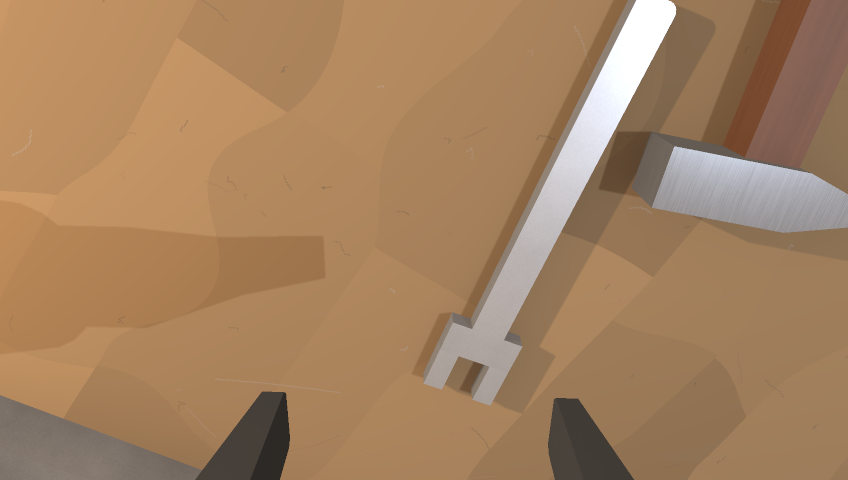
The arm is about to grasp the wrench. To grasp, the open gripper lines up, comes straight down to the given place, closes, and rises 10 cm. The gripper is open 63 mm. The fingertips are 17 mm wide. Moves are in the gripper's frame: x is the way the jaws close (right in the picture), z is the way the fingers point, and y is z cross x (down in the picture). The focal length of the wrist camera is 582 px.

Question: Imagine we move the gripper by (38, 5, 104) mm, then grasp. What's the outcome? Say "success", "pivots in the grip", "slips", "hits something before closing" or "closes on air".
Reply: success

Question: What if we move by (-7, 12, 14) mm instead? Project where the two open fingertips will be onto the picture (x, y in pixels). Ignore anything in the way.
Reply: (276, 415) and (510, 420)

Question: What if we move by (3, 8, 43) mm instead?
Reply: (328, 345) and (530, 350)

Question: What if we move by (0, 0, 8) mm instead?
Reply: (295, 395) and (544, 400)

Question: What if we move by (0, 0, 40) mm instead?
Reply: (317, 327) and (525, 332)

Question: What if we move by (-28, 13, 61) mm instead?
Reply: (248, 325) and (431, 329)
